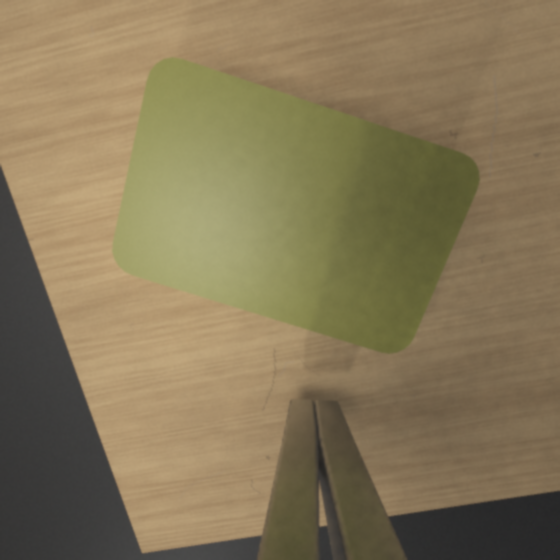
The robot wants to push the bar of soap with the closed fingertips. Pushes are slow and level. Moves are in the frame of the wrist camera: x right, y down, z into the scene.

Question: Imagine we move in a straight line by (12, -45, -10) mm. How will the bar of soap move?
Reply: It slides, and turns counterclockwise by about 20° (seen from above).

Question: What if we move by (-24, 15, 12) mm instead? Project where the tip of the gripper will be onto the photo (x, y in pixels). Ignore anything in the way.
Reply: (245, 444)

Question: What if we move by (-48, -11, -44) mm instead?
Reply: (108, 440)

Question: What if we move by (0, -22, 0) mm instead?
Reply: (313, 350)
